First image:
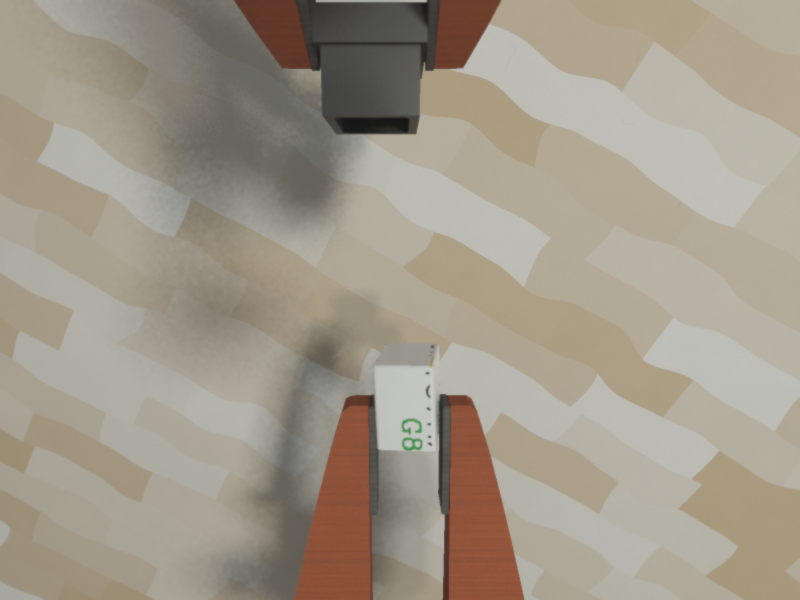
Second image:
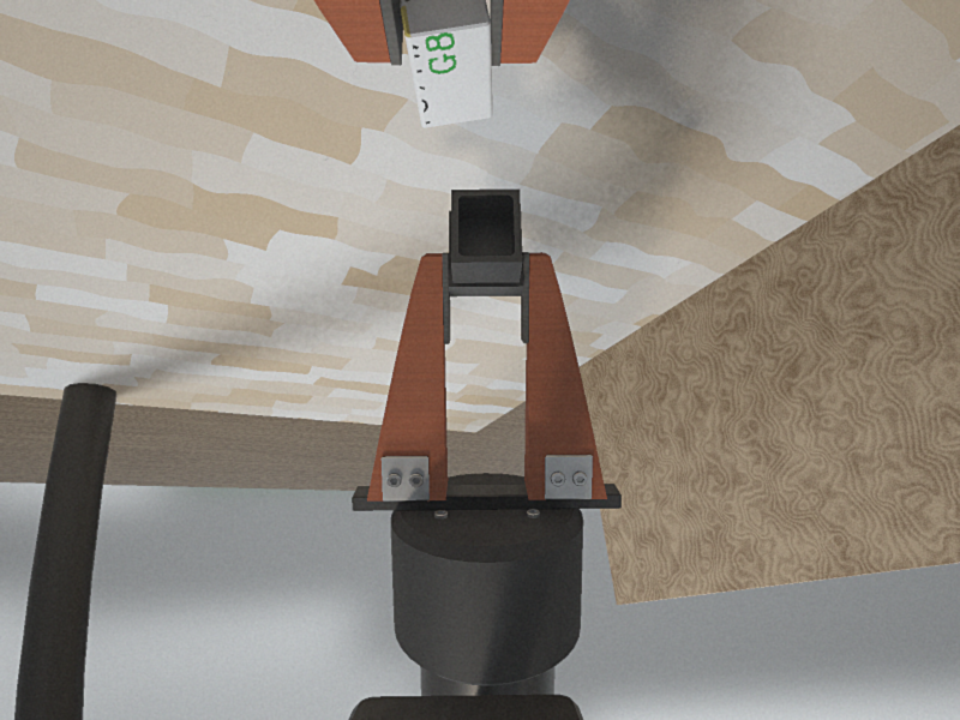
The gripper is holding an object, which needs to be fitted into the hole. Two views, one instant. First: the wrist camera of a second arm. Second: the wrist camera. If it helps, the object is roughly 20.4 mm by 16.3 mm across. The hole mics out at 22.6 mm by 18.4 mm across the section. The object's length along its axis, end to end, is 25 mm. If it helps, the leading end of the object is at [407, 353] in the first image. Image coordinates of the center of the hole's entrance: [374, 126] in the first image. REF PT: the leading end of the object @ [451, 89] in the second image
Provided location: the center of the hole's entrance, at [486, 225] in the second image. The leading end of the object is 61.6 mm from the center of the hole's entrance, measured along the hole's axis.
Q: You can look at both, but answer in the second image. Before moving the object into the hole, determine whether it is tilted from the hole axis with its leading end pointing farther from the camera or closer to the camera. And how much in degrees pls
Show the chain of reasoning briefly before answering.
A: If it were straight, the object would be seen about 42° from end-on
It's seen about 45° from end-on
Its tail end leans 45 - 42 = 3° farther from the camera, so its leading end points closer to the camera
=> 3° closer
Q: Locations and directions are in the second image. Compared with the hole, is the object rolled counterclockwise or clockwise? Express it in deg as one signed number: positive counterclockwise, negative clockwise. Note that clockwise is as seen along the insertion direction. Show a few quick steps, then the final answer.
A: Across its leading end, its midline runs from [418, 94] to [484, 84]
Matched to the hole, that would run from [417, 90] to [484, 88]
So it's rolled about 9° counterclockwise
=> 9
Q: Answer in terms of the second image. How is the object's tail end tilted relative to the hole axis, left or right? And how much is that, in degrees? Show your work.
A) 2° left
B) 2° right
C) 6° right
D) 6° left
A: Leading end at [451, 89]
20 mm back along its center line: [443, 12]
If it were straight, that would be at [447, 15]
The difference has a component of 4.2 px left
At about 5.02 px/mm, that's 4.2 / 5.02 = 0.8 mm
Its tail end leans asin(0.8 / 20) = 2° that way, so its leading end points right
=> A
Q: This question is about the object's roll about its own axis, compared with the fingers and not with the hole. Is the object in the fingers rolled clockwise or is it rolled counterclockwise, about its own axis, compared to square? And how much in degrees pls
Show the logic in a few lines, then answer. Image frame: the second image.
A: Across its leading end, its midline runs from [418, 94] to [484, 84]
Square in the fingers, that would run from [418, 90] to [484, 88]
So it's rolled about 9° counterclockwise
=> 9° counterclockwise
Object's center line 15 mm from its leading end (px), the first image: [409, 403]
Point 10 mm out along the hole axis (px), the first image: [374, 165]
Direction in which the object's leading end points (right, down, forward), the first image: [-0.04, -0.98, -0.21]
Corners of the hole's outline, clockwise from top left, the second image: [458, 195], [513, 195], [515, 255], [458, 256]
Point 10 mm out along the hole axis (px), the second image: [486, 208]
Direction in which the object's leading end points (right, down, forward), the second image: [0.04, 0.34, 0.94]
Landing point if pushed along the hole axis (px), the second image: [459, 226]
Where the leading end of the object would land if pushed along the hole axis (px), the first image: [408, 125]
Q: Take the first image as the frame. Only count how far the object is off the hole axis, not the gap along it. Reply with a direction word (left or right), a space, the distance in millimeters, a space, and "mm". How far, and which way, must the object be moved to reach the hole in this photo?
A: left 9.0 mm
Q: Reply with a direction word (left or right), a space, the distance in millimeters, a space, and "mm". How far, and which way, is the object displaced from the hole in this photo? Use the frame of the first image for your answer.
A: right 9.0 mm
